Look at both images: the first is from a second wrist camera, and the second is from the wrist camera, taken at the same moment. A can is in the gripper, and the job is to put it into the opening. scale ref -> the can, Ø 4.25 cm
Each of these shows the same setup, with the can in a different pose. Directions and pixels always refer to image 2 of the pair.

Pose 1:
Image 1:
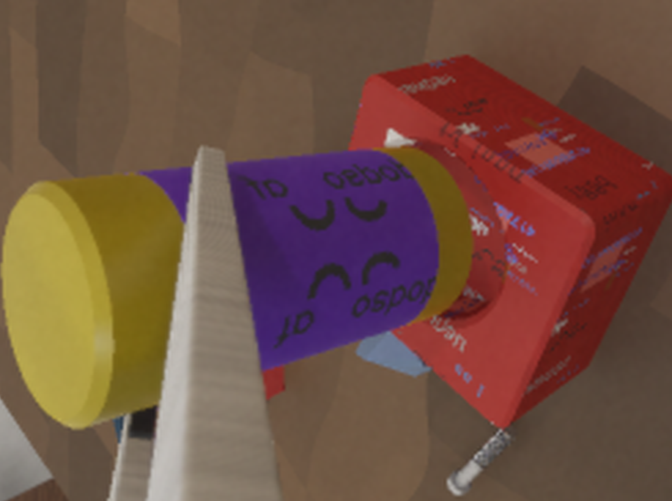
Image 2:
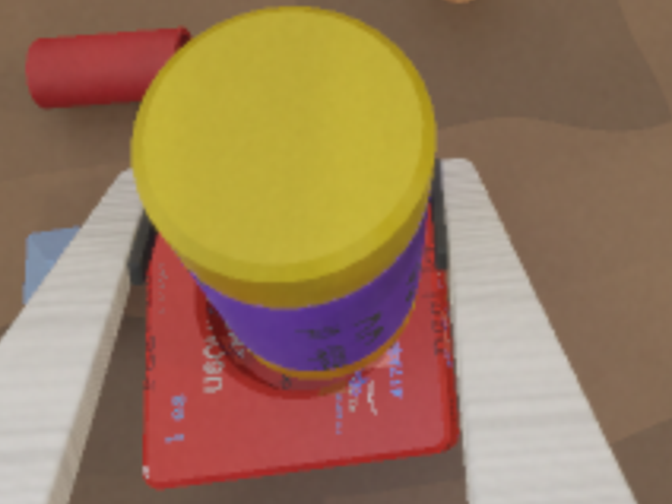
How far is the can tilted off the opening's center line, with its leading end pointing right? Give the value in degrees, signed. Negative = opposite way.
-6
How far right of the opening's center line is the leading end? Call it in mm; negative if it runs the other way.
+6.3
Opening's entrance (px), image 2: (305, 283)
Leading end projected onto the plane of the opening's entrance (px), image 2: (331, 288)
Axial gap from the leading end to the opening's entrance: 10.1 mm

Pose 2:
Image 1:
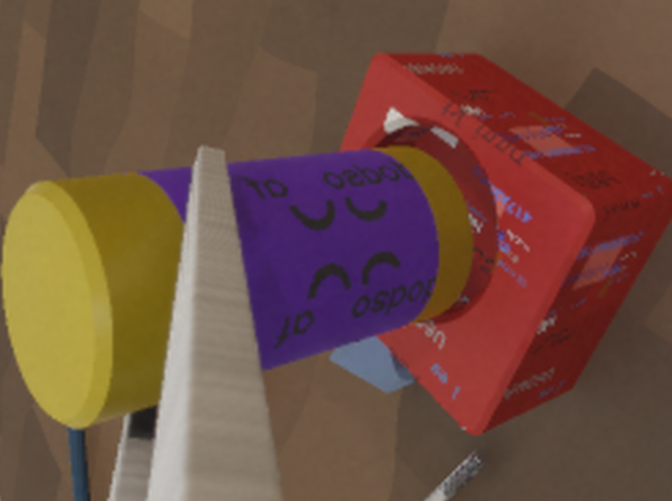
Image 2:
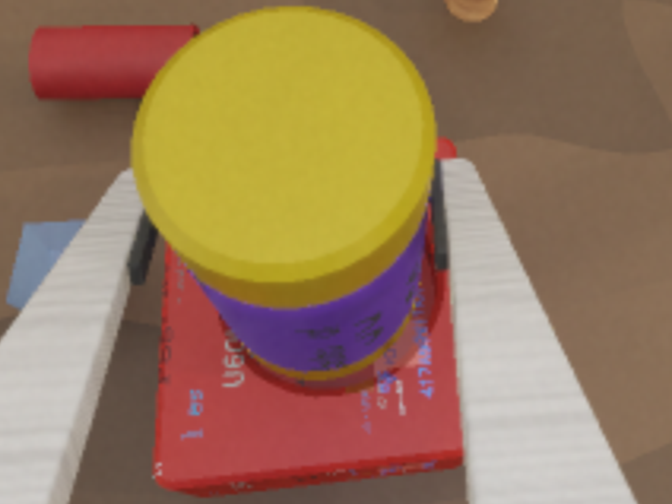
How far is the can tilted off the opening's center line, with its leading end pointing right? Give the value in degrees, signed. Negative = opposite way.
0
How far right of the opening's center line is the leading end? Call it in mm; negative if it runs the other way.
-1.6
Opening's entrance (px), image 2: (332, 277)
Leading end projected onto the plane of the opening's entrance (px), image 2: (324, 285)
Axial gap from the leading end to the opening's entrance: 2.5 mm

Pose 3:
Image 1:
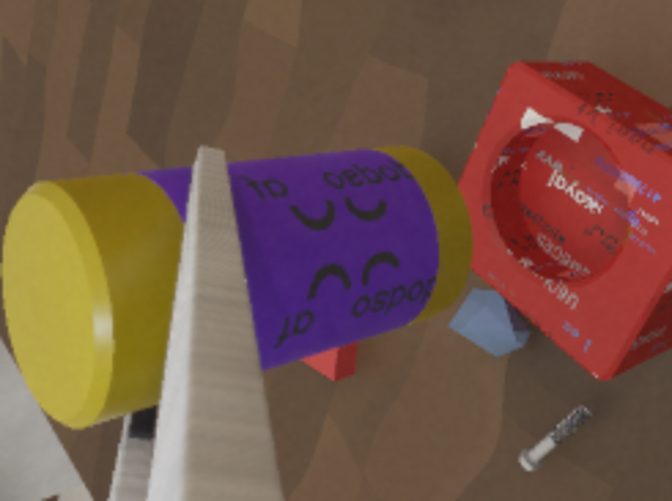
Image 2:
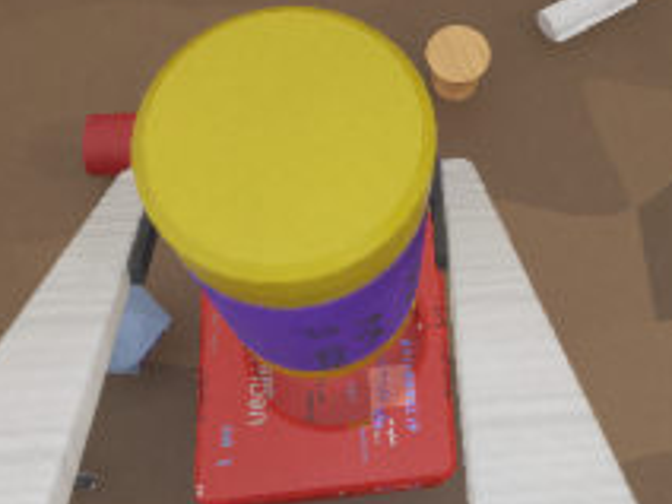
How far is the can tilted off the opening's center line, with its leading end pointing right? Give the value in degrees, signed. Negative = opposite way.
0
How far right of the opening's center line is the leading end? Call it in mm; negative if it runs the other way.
0.0
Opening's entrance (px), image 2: (336, 333)
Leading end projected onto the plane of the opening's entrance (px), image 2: (336, 333)
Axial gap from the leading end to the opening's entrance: 60.0 mm

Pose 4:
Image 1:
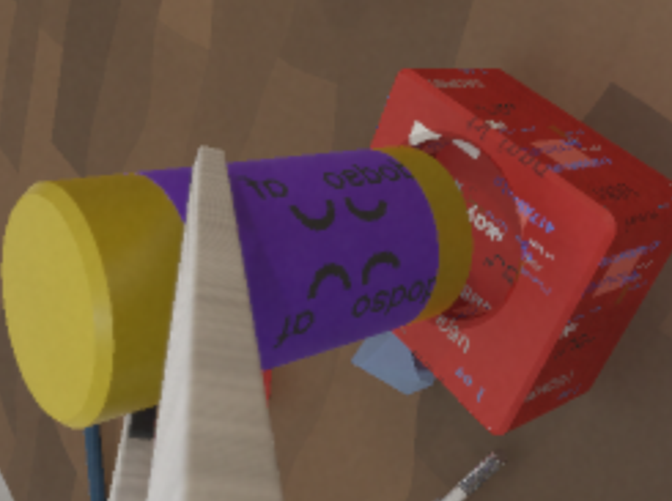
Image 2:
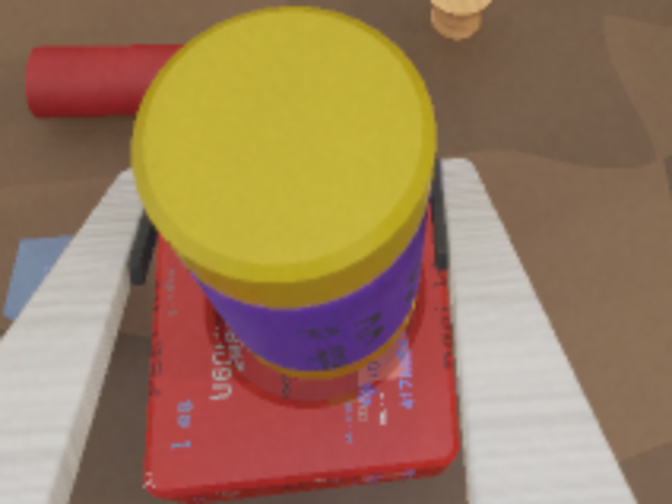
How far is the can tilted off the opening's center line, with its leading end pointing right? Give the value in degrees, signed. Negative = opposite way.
0
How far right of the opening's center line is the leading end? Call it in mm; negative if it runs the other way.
+2.4
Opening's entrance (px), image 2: (317, 293)
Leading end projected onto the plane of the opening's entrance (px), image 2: (327, 295)
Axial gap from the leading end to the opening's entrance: 13.1 mm
